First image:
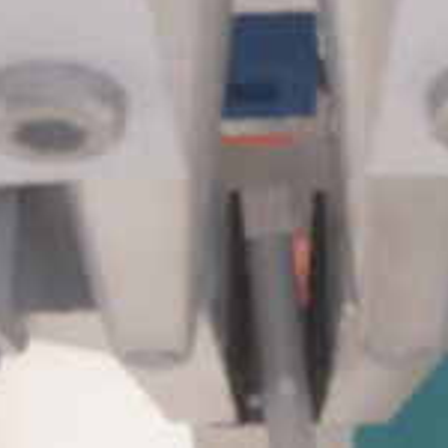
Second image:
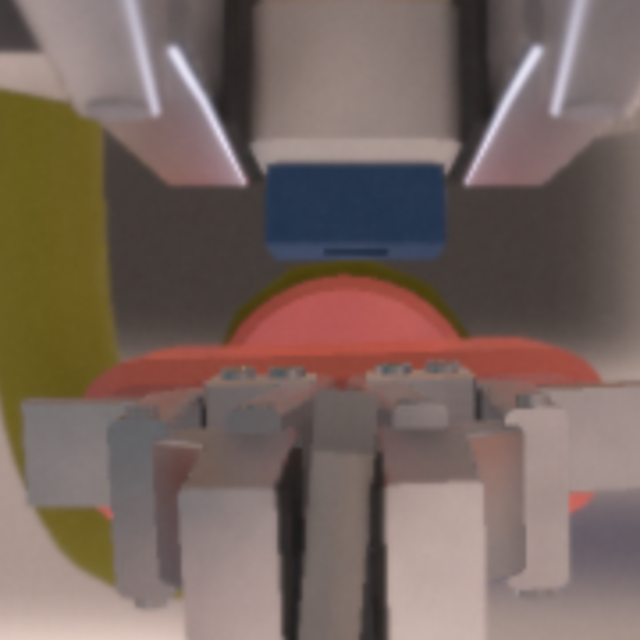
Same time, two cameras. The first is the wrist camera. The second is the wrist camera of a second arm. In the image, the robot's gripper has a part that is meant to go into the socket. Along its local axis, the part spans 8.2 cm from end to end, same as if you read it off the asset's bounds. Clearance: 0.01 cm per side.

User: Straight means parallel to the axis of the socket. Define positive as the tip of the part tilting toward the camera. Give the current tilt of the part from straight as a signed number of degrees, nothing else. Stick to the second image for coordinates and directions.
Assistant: -9
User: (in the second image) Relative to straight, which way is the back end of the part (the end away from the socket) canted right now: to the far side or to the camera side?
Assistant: Camera side
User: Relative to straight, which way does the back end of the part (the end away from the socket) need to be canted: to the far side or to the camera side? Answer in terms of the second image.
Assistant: Far side
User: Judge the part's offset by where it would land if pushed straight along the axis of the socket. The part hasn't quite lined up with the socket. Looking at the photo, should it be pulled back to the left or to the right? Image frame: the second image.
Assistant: It should be pulled back to the right.
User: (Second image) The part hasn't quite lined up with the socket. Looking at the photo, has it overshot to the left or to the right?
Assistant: It has overshot to the left.
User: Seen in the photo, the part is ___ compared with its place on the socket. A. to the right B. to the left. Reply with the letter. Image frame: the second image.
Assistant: B
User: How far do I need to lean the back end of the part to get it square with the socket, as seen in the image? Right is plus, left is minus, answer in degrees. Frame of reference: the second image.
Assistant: 4°
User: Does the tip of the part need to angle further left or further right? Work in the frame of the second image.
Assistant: Further left
